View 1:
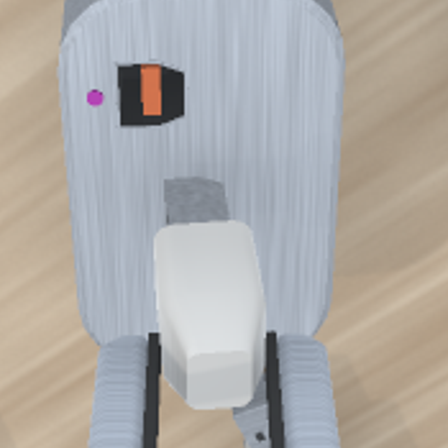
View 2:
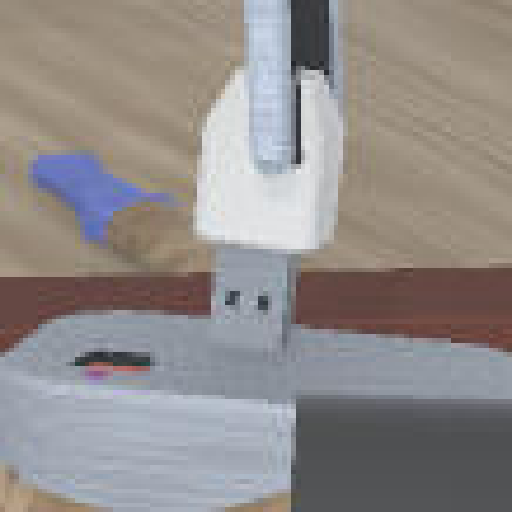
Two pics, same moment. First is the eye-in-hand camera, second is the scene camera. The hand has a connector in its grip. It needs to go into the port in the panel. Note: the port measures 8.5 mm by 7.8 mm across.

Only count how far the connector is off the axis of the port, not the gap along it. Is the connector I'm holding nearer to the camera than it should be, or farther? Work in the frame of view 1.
It's farther than it should be.
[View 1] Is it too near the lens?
No
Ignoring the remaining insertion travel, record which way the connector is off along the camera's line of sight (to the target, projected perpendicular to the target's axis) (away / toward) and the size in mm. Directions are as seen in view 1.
Away, 14 mm
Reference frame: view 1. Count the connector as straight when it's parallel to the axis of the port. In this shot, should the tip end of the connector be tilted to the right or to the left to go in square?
It should be tilted to the right.
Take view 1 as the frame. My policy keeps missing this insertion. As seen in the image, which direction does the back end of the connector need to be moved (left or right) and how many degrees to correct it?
Left, 3 degrees
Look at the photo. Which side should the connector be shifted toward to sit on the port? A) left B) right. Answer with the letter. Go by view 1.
A
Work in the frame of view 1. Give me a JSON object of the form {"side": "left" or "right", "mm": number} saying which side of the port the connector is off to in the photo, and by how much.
{"side": "right", "mm": 5}
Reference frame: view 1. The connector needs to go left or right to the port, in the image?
Left
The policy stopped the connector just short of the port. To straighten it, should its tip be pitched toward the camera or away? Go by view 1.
Its tip should be pitched away from the camera.
